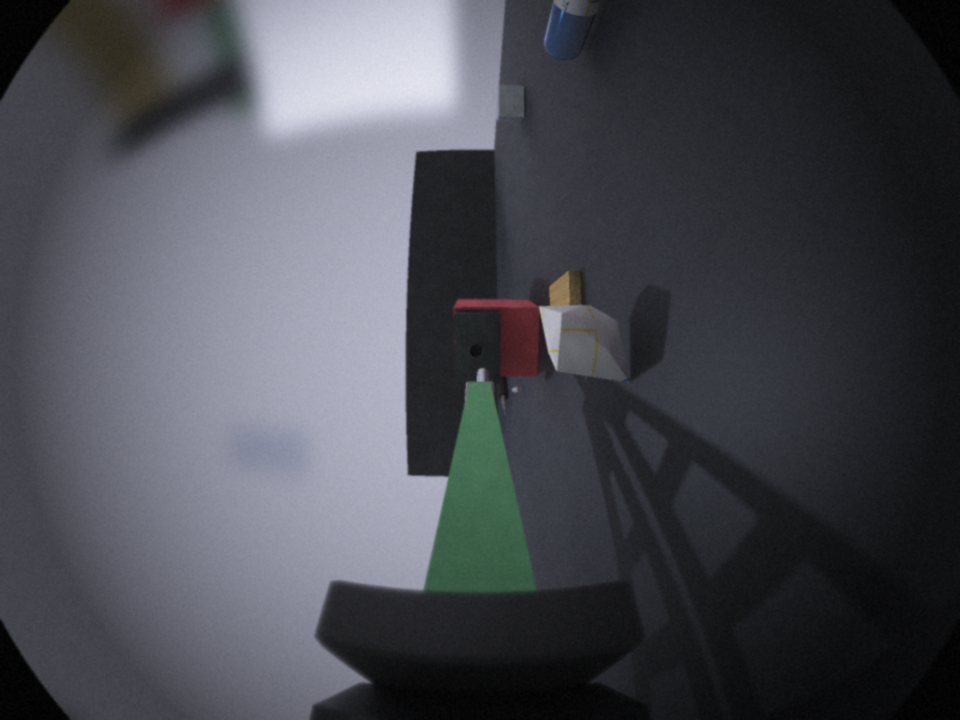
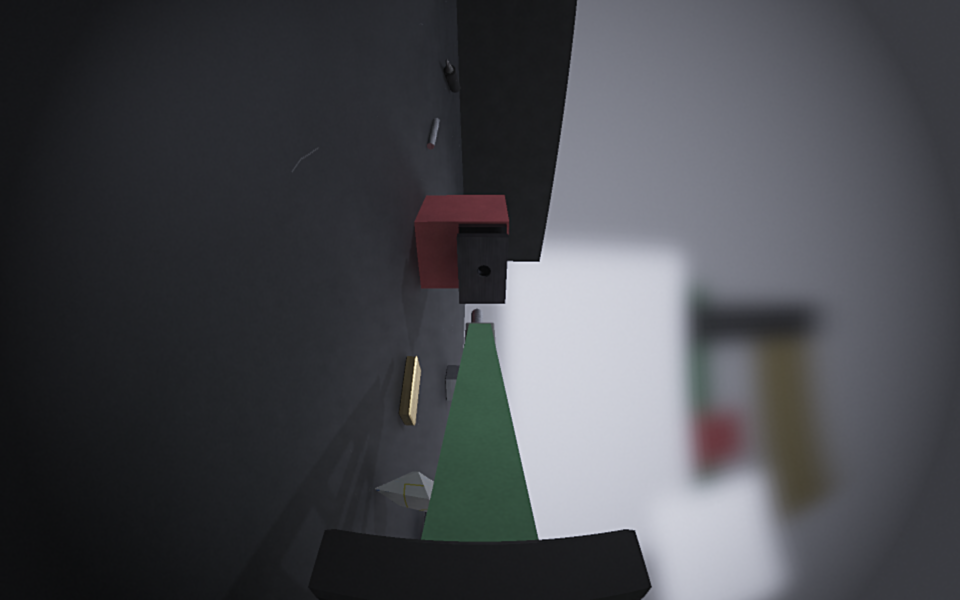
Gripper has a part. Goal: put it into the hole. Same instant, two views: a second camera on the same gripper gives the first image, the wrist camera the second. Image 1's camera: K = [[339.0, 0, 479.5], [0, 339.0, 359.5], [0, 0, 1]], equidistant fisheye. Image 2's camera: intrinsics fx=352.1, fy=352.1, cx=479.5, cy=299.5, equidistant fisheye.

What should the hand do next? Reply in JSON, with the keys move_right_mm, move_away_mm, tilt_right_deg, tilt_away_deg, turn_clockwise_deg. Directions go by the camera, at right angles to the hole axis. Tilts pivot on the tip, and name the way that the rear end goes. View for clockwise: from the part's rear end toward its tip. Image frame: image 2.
{"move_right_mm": 3.3, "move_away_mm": 0.8, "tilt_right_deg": 0, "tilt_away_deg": 10, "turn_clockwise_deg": 0}
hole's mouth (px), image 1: [476, 351]
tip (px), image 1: [482, 373]
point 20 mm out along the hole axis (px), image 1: [476, 360]
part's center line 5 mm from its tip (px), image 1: [482, 378]
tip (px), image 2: [476, 313]
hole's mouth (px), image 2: [483, 271]
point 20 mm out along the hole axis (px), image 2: [483, 290]
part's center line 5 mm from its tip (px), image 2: [476, 318]
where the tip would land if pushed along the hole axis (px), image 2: [478, 270]
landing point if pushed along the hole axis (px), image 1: [481, 352]

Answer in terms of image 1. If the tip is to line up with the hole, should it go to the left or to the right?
left

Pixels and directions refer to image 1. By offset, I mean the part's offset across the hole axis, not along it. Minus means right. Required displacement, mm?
3.3 mm
